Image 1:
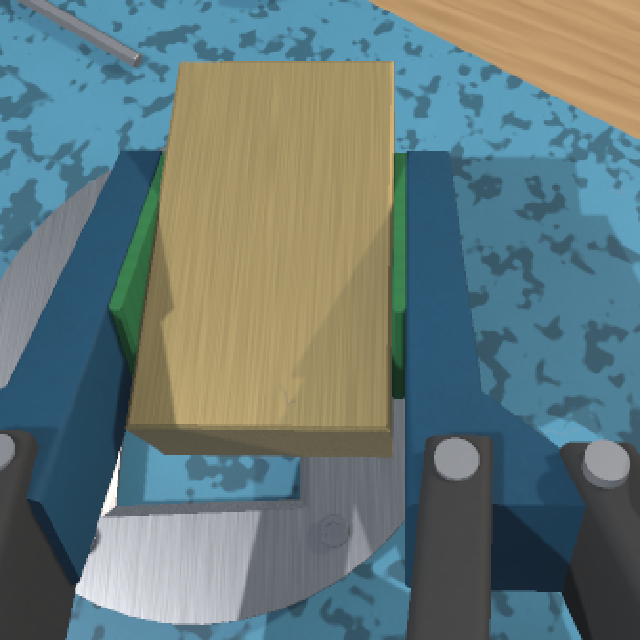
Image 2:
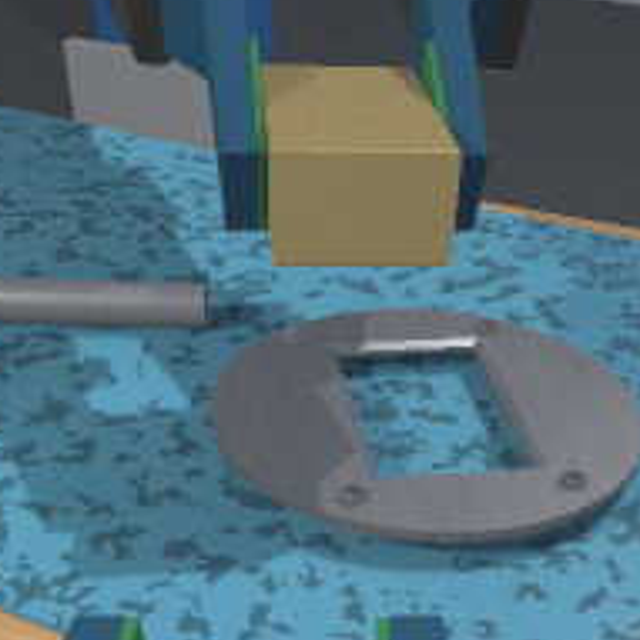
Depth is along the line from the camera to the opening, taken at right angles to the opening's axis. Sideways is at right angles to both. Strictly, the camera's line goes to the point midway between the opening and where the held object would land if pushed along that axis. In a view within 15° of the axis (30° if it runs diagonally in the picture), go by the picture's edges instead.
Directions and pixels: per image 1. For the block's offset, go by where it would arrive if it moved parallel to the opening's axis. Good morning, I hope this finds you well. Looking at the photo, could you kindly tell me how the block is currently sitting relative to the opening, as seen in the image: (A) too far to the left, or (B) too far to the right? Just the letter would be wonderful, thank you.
B

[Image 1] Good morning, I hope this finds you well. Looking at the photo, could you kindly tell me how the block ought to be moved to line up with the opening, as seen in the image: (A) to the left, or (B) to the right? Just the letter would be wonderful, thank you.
A

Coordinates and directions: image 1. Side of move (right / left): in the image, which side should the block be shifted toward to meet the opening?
Left

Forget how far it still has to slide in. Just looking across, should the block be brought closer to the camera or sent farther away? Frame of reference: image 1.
farther away

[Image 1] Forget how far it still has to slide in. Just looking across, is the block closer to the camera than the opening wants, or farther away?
closer

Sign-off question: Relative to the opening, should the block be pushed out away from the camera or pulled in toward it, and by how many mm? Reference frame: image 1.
Out away from the camera, 10.3 mm

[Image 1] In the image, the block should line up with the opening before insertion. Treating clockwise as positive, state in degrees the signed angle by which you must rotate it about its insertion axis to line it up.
-2.9°

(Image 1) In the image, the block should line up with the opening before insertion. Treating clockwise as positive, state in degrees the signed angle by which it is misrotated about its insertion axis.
+2.9°

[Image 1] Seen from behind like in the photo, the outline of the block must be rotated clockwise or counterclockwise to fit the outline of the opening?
counterclockwise
